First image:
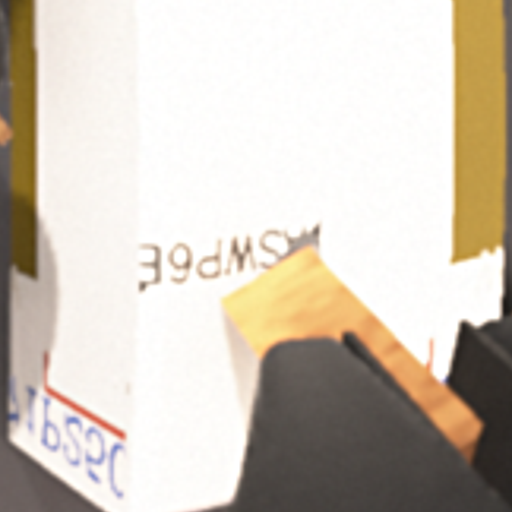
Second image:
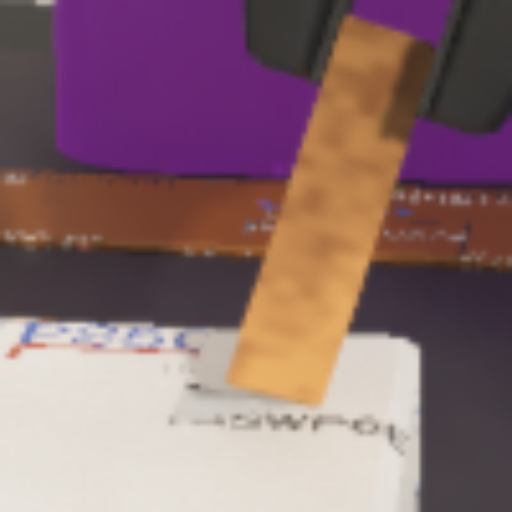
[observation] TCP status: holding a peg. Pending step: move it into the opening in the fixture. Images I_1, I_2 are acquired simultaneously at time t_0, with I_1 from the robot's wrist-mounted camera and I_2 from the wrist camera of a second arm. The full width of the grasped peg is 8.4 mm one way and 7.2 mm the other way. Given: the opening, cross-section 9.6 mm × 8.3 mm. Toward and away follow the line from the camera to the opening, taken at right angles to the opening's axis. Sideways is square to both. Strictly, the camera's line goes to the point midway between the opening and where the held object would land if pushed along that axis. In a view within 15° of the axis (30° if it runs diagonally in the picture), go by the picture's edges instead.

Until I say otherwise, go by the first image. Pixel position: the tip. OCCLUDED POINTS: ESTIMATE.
(272, 293)
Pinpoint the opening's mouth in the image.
(295, 279)
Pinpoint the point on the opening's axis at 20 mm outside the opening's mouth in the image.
(474, 322)
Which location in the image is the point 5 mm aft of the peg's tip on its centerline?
(294, 320)
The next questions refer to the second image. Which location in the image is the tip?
(259, 388)
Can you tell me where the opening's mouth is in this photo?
(213, 404)
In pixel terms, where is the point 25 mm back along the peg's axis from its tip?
(362, 72)
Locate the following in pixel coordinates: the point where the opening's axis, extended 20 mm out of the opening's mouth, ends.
(212, 146)
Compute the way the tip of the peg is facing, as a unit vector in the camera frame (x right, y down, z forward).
[-0.31, 0.95, 0.01]
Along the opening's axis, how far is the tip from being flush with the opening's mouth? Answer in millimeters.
1 mm
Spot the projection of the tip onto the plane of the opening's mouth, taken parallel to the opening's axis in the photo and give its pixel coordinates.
(259, 404)
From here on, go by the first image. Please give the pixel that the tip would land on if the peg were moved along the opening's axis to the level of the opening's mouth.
(263, 291)
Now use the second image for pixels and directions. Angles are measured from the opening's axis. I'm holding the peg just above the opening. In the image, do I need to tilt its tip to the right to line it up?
Yes
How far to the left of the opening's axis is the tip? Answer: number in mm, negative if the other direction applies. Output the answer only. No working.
-3
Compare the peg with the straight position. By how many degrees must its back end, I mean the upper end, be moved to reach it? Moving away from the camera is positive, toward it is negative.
-11°
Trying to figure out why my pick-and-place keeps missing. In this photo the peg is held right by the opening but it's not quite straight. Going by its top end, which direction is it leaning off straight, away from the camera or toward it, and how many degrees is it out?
Away from the camera, 11°
